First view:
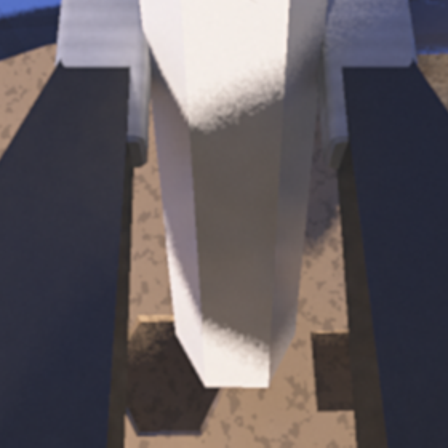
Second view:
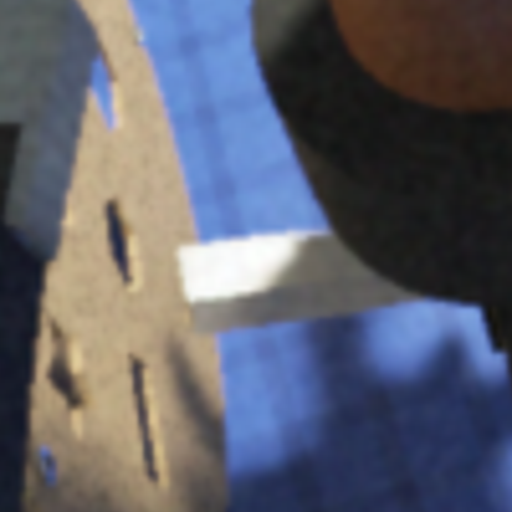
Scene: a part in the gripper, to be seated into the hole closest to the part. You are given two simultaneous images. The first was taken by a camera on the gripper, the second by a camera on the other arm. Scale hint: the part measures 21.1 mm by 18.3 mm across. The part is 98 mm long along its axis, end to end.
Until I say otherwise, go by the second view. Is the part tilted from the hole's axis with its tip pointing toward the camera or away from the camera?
Toward
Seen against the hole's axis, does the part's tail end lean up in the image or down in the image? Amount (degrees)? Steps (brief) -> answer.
Tip at (184, 292)
30 mm back along its center line: (317, 273)
If it were straight, that would be at (314, 261)
The difference has a component of 13.5 px down in the image
At about 4.55 px/mm, that's 13.5 / 4.55 = 3.0 mm
Its tail end leans asin(3.0 / 30) = 6° that way, so its tip points up in the image
Final answer: Down, 6°
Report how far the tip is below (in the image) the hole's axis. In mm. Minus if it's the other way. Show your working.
Tip at (184, 292), hole at (123, 244)
Gap along the axis ≈ 10.9 mm
Pushed straight in, it lands at (138, 303)
Its miss has a component of 60.6 px down in the image
Scale that way ≈ 4.54 px/mm
Offset = 60.6 / 4.54 = 13.3 mm
Final answer: 13.3
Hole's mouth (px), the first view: (169, 373)
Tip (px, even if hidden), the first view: (235, 335)
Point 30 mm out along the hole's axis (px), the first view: (160, 353)
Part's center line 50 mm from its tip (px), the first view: (234, 173)
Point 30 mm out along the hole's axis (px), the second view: (251, 213)
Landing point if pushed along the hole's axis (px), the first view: (234, 343)
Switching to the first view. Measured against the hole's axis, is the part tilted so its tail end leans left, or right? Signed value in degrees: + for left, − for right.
1
